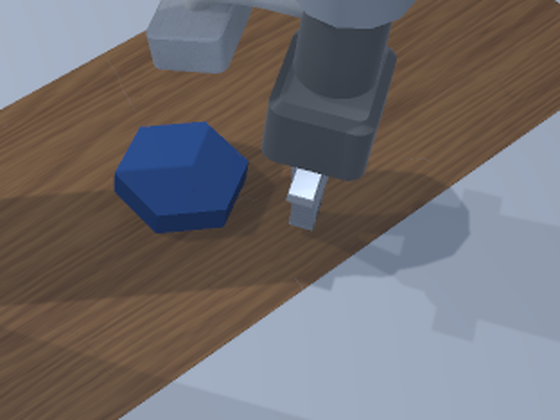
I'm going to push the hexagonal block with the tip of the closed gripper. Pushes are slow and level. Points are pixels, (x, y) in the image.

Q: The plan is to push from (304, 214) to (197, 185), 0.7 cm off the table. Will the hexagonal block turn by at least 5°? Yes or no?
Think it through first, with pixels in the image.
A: In the image, it goes mostly left.
The center of mass is at (181, 176).
The push's line passes through the center of mass.
Pushing left, through the center of mass, slides it with almost no turn.
Answer: No
